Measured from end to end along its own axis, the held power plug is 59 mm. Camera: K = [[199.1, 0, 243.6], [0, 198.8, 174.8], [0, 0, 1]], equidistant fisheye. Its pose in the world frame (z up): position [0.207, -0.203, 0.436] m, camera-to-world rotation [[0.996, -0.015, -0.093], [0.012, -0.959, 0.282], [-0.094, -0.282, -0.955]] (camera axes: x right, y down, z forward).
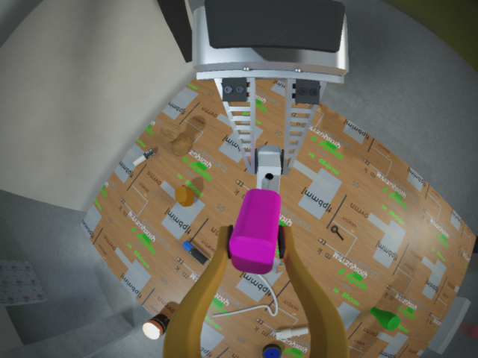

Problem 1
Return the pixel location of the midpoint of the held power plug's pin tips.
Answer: [266, 191]
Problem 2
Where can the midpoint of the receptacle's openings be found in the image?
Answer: [268, 187]
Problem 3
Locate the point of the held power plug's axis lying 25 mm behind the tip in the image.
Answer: [261, 215]
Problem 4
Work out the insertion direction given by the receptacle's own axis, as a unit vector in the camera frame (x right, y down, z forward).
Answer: [0.10, -0.55, 0.83]
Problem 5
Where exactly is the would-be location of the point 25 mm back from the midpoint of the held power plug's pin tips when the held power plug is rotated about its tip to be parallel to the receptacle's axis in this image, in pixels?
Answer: [265, 215]
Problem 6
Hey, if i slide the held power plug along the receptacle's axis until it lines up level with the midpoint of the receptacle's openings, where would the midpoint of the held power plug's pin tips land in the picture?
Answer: [266, 189]
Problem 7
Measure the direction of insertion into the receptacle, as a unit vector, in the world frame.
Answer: [0.03, 0.76, -0.65]
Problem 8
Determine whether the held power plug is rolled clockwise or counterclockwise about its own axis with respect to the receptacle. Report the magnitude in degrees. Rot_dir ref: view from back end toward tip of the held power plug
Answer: 0°
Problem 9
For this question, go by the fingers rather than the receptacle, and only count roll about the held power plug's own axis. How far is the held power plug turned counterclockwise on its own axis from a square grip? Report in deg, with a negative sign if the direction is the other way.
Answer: 0
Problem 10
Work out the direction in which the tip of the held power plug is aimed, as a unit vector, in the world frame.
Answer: [0.14, 0.75, -0.65]
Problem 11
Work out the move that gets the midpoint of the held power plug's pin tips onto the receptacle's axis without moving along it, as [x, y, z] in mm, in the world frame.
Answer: [1.7, 1.1, 1.3]
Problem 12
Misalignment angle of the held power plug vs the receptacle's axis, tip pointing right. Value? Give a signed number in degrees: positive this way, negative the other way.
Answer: 7
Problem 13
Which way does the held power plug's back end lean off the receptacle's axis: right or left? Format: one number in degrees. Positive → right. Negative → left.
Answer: -7
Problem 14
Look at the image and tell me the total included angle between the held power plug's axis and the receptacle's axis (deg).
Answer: 7
